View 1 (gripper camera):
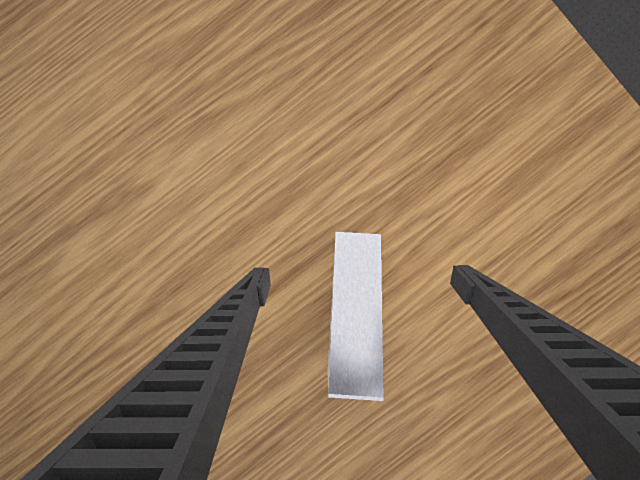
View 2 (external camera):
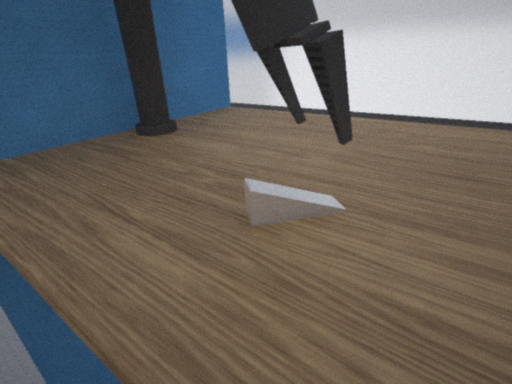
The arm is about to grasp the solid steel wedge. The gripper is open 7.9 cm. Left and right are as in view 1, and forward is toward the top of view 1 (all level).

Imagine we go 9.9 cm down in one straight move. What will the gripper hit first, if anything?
The table
